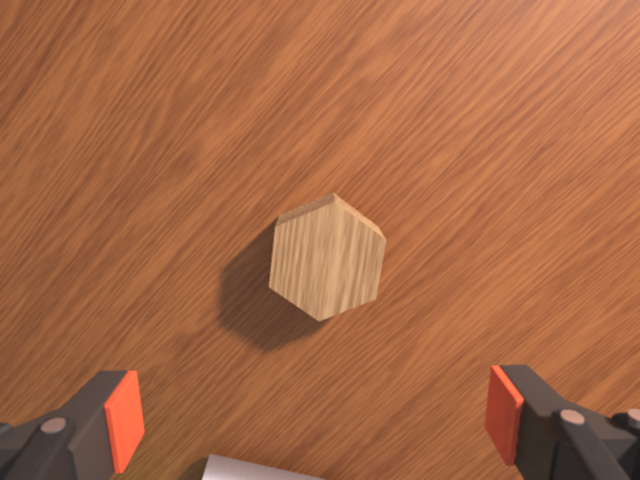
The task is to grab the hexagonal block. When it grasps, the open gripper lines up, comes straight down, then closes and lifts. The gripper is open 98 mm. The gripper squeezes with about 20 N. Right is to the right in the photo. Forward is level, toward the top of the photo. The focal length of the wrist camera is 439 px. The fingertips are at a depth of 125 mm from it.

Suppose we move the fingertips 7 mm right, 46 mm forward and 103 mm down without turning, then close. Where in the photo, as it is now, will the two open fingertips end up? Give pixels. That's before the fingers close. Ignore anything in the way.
(225, 185) and (428, 184)

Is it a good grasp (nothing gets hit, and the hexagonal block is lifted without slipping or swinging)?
No

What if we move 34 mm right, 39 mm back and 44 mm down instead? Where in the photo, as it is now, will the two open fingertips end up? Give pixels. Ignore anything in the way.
(277, 415) and (518, 412)
